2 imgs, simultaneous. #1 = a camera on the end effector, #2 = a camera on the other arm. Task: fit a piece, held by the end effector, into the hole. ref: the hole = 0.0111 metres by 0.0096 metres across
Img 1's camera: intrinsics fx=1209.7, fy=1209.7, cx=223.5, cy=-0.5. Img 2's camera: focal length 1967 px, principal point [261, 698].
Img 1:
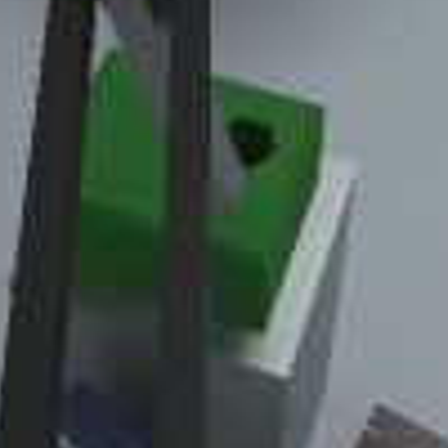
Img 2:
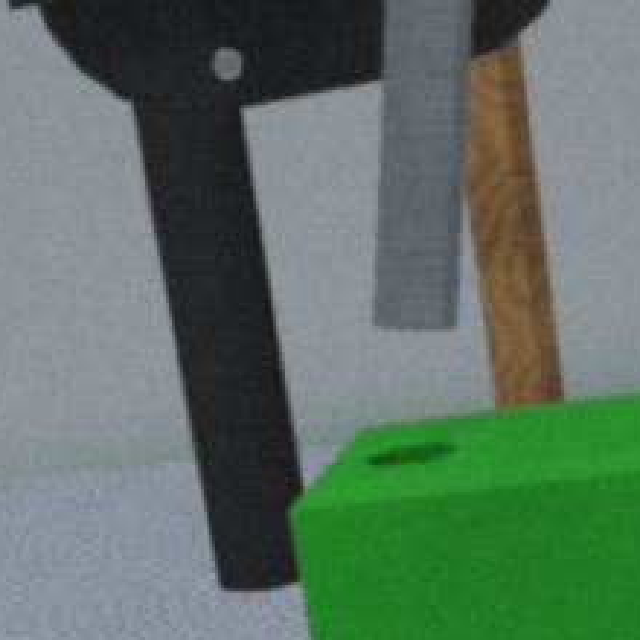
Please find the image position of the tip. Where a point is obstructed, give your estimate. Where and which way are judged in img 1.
[218, 185]

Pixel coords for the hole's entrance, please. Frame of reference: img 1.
[246, 142]

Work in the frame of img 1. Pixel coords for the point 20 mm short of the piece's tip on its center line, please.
[189, 120]

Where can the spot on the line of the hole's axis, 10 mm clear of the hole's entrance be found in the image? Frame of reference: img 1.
[246, 110]

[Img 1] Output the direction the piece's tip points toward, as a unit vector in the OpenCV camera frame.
[0.21, 0.60, 0.77]

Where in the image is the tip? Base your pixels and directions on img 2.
[415, 327]

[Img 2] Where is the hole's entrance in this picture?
[411, 454]

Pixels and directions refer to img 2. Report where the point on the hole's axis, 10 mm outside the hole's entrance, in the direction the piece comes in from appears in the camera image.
[397, 362]

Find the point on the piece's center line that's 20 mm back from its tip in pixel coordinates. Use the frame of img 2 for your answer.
[423, 143]

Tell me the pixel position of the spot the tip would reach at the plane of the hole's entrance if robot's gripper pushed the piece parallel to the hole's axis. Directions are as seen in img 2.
[429, 424]

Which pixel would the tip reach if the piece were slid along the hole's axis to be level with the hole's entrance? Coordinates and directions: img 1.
[219, 219]

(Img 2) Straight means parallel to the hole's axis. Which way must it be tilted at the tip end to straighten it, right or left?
right

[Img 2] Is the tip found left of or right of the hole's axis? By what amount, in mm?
2 mm right

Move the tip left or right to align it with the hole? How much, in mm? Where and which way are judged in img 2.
2 mm left

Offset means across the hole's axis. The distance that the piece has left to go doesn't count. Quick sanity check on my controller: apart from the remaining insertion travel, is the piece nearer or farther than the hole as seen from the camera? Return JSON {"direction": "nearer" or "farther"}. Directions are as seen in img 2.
{"direction": "farther"}

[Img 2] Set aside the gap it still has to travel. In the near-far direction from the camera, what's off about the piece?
It's too far from the camera.

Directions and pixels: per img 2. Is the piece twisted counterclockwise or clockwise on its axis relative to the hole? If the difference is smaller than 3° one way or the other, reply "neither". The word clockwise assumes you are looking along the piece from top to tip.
Counterclockwise

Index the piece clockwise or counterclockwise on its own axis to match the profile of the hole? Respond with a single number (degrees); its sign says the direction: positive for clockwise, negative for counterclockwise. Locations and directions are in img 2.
20

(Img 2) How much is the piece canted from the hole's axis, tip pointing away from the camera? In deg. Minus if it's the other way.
-3

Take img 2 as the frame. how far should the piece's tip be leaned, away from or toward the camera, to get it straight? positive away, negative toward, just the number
+3°

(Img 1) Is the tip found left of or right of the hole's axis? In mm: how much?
5 mm left

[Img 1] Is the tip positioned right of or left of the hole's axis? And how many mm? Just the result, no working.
5 mm left
